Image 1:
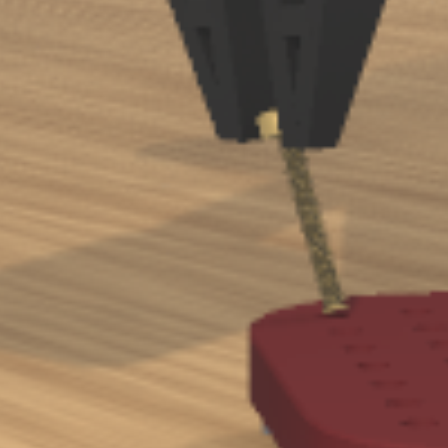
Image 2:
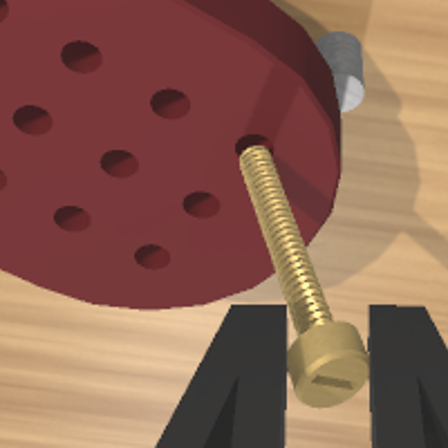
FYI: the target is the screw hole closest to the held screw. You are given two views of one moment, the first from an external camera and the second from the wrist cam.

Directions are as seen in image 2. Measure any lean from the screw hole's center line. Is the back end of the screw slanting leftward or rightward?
It slants rightward.
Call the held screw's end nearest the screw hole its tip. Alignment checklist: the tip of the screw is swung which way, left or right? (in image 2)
left
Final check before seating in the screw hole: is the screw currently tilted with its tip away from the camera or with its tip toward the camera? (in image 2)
It is tilted with its tip 3.5° away from the camera.
